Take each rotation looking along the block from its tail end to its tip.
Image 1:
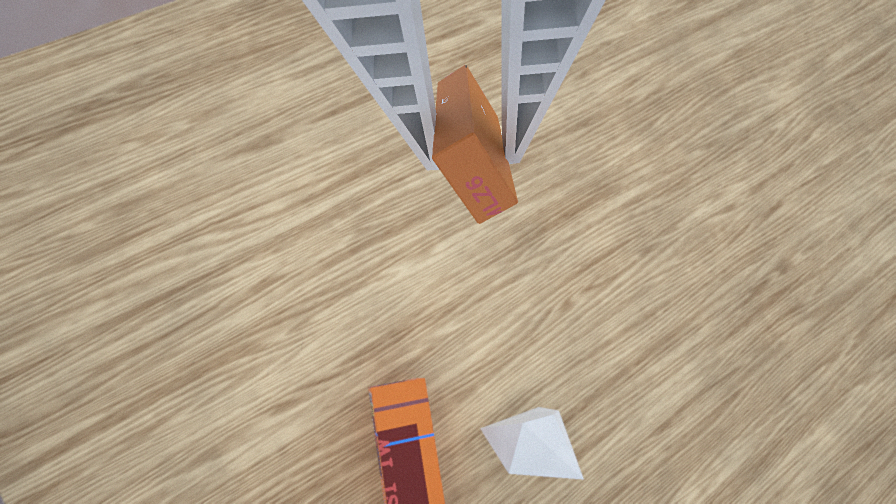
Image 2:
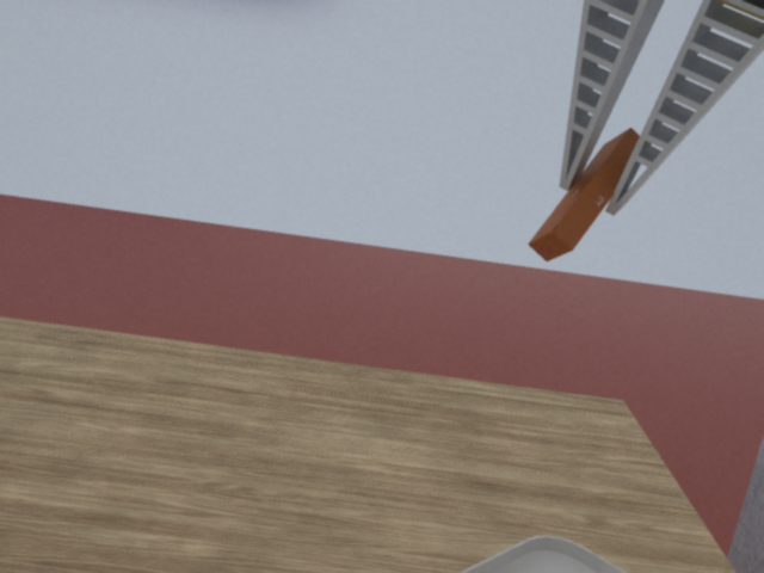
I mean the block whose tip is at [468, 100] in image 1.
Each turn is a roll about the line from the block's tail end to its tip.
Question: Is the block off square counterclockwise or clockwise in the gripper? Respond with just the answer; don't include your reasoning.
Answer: Counterclockwise
